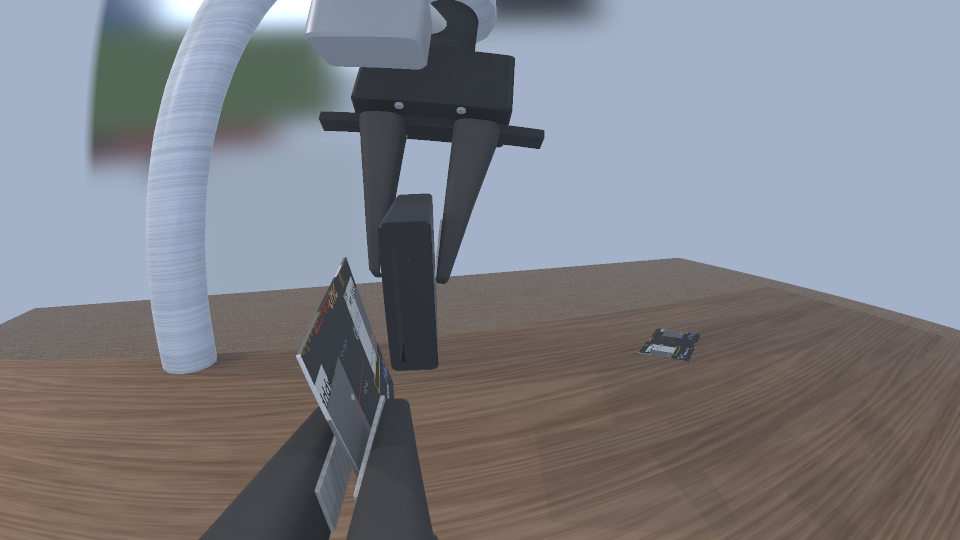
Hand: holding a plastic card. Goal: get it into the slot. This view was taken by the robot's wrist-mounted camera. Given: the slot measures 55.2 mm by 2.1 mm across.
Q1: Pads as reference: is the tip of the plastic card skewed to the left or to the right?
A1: Left

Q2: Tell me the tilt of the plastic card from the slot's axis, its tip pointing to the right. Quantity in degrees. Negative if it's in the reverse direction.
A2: -4

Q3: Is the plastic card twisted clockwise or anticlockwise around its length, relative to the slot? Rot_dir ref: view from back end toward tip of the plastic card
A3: Anticlockwise

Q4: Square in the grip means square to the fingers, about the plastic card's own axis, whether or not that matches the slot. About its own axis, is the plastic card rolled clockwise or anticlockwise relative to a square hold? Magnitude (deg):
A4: Anticlockwise, 16 deg

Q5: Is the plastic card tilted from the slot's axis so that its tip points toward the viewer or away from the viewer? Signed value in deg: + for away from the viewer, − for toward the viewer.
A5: 6

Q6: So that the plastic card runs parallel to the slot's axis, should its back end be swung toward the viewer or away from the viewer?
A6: Away
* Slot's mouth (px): (397, 305)
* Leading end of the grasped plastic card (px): (368, 323)
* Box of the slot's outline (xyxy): [390, 242, 405, 361]
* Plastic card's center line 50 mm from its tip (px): (362, 387)
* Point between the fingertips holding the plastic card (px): (370, 415)
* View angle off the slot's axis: 23 deg
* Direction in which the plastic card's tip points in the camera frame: [-0.21, -0.23, 0.95]
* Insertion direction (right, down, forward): [-0.10, -0.31, 0.95]
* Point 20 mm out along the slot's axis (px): (393, 326)
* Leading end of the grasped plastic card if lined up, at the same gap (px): (393, 326)
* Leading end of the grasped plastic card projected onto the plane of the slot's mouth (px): (375, 302)
